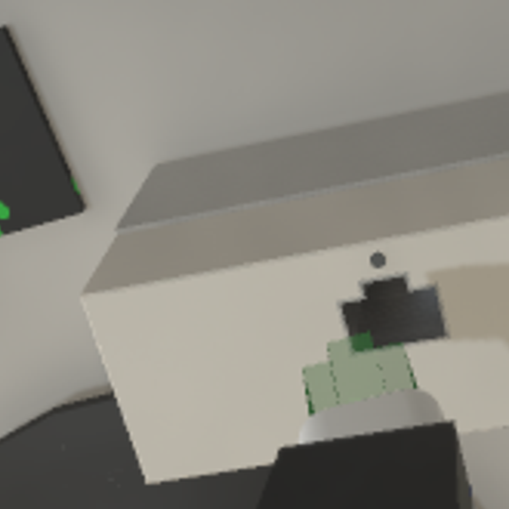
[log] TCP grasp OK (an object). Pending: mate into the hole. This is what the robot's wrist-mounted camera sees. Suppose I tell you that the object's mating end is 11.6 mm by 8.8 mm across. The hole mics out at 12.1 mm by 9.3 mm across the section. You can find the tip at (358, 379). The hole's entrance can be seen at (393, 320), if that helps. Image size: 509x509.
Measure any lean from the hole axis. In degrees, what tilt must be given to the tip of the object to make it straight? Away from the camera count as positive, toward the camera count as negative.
-5°

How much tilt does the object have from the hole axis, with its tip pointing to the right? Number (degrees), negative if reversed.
-10

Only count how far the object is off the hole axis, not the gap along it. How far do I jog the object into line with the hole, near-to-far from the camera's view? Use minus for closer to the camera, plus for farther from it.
+1 mm

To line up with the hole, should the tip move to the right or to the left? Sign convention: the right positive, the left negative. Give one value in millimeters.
3

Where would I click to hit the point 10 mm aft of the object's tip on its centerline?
(369, 421)

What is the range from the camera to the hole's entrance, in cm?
16.6 cm

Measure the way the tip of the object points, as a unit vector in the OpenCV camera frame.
[-0.10, -0.35, 0.93]

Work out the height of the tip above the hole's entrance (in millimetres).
18 mm

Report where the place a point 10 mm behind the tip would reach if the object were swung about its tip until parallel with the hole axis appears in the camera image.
(351, 426)

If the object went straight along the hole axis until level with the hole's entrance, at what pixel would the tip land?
(370, 306)

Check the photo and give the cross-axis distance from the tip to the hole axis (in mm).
3 mm
